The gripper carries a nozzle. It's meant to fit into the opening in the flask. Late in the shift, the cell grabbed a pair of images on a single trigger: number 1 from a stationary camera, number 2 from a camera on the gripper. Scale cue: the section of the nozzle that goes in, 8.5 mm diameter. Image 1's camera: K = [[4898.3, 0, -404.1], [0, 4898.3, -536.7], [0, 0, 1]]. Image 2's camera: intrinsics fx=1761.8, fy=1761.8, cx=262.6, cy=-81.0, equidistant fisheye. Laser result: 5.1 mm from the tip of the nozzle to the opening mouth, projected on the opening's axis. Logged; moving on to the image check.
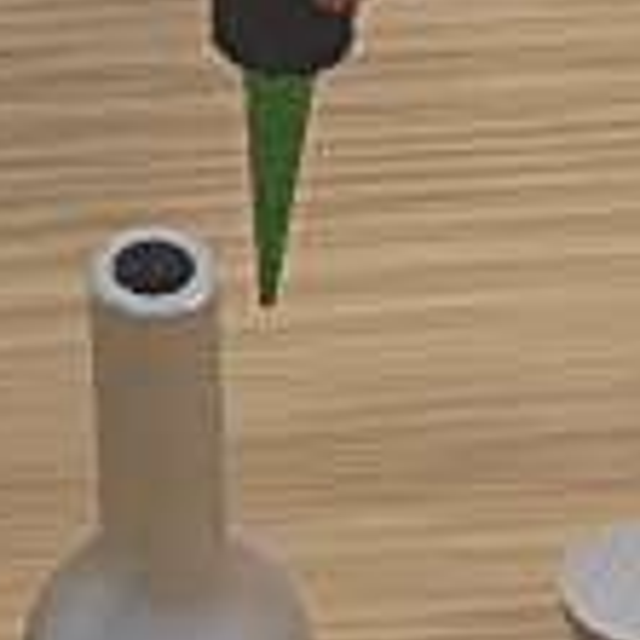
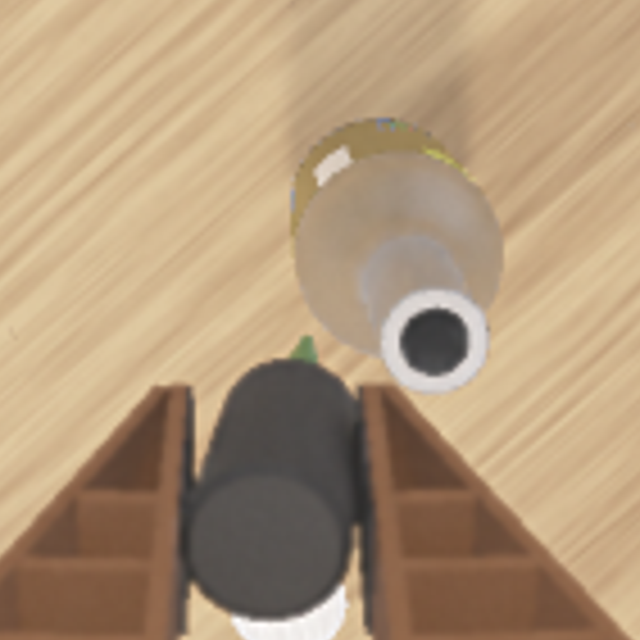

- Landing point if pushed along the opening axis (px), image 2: (306, 332)
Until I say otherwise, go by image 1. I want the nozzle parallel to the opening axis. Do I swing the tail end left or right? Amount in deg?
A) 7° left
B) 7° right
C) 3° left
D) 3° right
C
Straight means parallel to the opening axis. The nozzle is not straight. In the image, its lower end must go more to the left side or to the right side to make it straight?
right
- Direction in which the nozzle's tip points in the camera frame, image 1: [0.04, 0.82, 0.57]
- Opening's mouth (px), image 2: (435, 342)
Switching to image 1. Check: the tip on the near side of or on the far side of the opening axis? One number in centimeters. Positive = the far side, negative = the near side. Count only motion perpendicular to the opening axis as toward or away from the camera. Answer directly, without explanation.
-1.14
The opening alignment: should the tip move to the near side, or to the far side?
Far side
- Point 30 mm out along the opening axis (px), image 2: (460, 403)
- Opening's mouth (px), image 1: (153, 268)
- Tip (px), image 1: (267, 302)
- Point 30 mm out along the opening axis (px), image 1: (145, 53)
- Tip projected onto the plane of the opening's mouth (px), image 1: (268, 338)
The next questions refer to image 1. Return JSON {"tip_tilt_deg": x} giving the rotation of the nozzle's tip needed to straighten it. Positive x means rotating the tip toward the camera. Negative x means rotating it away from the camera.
{"tip_tilt_deg": 3}
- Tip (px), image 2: (307, 341)
